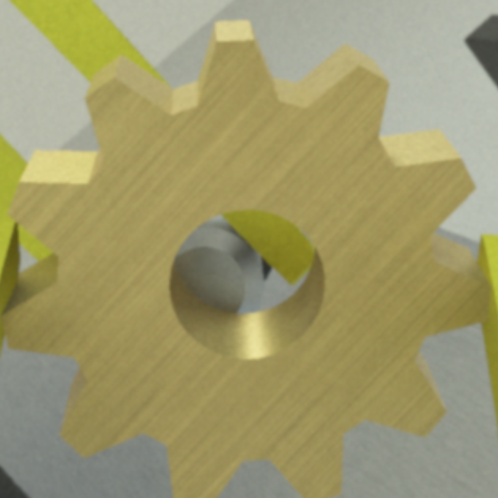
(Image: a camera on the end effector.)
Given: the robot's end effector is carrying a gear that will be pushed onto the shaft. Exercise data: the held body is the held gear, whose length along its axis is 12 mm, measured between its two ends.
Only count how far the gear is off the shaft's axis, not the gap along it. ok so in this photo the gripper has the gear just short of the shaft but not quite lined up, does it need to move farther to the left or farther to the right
farther to the left
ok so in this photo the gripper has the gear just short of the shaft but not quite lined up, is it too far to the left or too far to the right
too far to the right
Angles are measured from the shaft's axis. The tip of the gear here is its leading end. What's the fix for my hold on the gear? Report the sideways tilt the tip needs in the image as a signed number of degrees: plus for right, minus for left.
1.9°
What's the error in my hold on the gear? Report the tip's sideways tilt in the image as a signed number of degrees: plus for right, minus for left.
-1.9°
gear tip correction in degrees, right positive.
1.9
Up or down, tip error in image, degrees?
Up 12.7°
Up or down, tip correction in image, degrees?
Down 12.7°
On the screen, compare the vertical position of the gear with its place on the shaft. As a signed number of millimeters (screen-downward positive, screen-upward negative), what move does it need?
+5 mm
